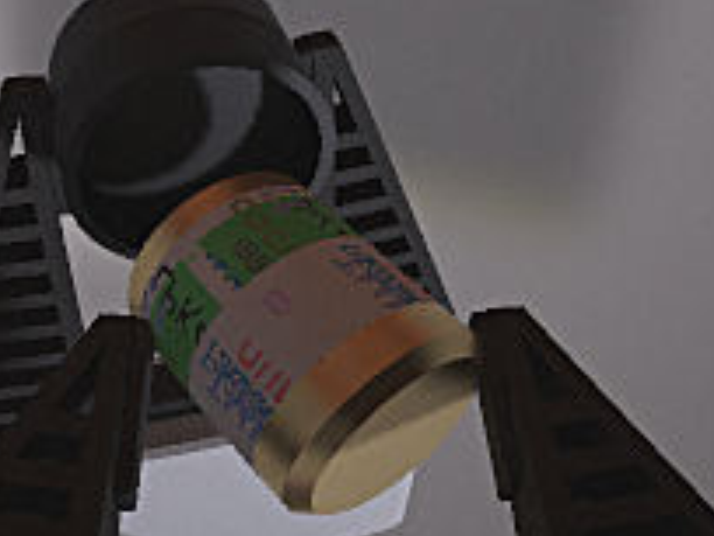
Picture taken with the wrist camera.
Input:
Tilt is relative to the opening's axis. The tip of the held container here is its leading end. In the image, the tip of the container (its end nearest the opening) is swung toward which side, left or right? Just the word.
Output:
left
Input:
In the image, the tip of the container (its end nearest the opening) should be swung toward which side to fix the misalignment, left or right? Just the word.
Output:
right
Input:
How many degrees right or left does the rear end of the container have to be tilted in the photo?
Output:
19° left.
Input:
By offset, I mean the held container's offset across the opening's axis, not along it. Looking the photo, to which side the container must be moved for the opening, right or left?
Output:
Right
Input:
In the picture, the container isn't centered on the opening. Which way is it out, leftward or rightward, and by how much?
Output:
Leftward, 1.9 mm
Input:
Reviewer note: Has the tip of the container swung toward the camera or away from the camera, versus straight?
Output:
The tip has swung 4° toward the camera.
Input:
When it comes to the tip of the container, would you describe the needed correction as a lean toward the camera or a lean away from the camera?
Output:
Away
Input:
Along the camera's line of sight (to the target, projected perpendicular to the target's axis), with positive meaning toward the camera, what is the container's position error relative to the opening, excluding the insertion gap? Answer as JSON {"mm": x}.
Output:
{"mm": -6.3}
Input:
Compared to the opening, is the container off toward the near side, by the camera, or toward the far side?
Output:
Toward the far side, 6.3 mm.
